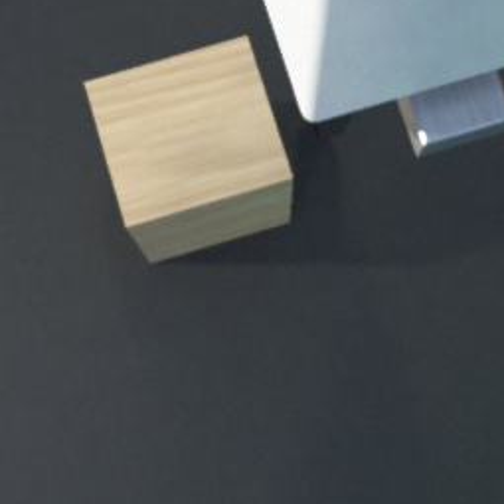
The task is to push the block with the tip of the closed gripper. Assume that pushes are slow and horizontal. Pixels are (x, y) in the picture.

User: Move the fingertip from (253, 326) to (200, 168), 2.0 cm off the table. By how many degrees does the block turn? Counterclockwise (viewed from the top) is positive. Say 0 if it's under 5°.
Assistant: 0
